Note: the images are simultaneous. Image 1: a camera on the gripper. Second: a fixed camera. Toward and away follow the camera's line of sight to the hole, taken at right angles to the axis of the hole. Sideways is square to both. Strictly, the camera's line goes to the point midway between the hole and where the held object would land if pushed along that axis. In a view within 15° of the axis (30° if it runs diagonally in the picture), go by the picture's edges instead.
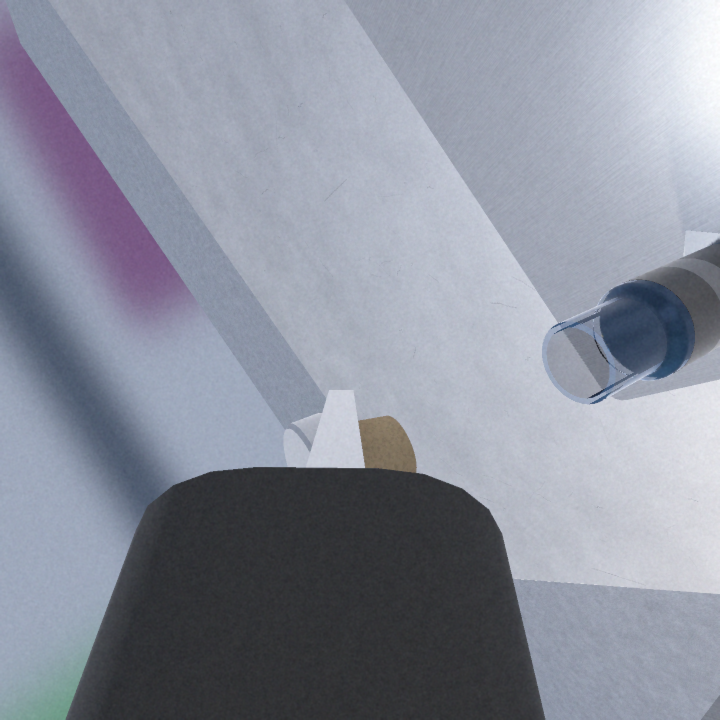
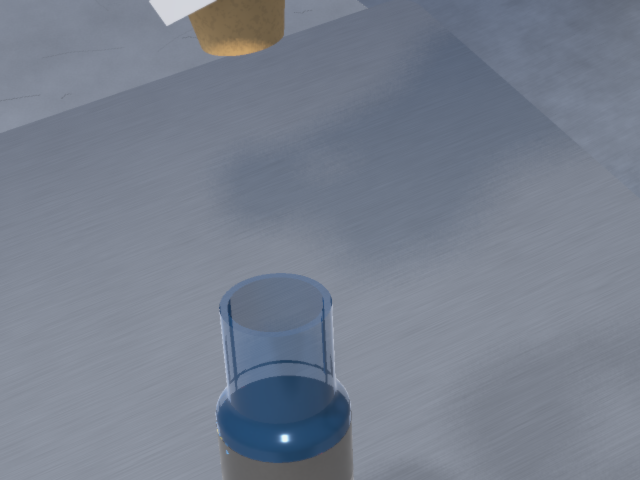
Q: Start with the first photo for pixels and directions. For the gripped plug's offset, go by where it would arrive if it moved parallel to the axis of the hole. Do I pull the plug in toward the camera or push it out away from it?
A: Pull it in toward the camera, 3 mm.
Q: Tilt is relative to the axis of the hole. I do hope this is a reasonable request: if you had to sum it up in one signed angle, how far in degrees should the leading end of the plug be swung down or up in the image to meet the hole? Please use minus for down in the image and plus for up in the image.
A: +3°
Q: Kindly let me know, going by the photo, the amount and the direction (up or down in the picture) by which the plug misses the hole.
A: Up, 1 mm
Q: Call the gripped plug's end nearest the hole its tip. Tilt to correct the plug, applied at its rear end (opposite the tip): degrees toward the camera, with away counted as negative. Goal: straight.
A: 5°
